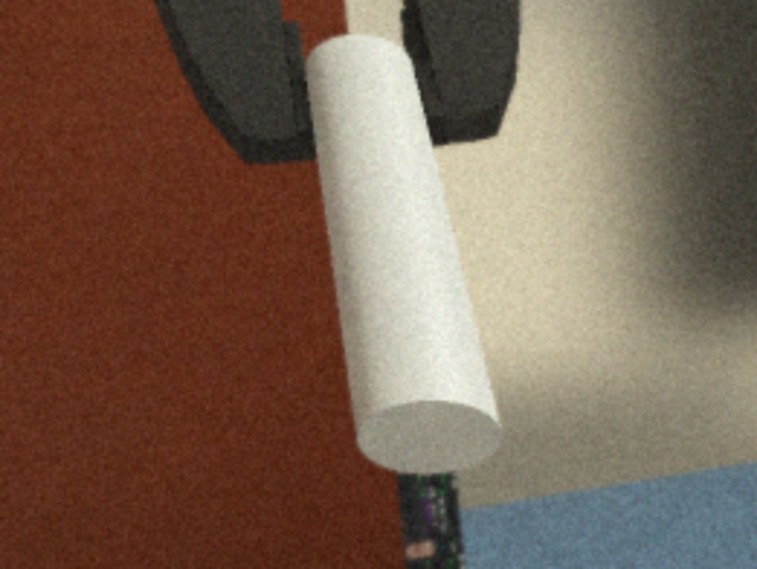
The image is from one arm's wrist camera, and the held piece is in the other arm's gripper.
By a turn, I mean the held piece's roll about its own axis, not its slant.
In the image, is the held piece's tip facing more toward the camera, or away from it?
Toward
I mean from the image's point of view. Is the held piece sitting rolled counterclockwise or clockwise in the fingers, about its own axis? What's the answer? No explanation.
Clockwise
